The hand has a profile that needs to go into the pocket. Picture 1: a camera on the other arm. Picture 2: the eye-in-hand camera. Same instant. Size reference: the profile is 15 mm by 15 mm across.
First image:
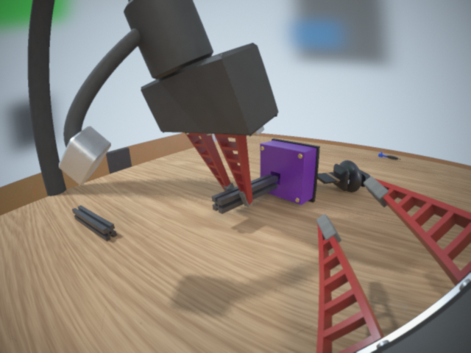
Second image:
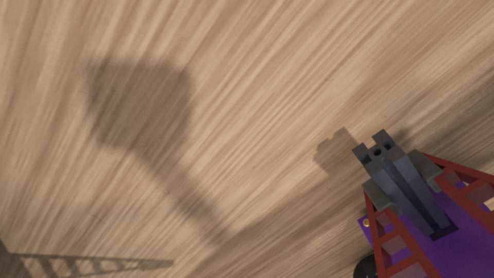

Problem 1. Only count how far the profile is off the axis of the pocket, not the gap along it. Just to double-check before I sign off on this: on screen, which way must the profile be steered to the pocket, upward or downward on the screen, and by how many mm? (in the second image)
Downward, 1.0 mm

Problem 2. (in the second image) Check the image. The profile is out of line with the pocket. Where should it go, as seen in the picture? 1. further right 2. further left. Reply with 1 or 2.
1

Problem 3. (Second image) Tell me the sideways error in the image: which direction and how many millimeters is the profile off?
Left, 2.3 mm

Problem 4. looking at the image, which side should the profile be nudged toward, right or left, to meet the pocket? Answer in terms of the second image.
right
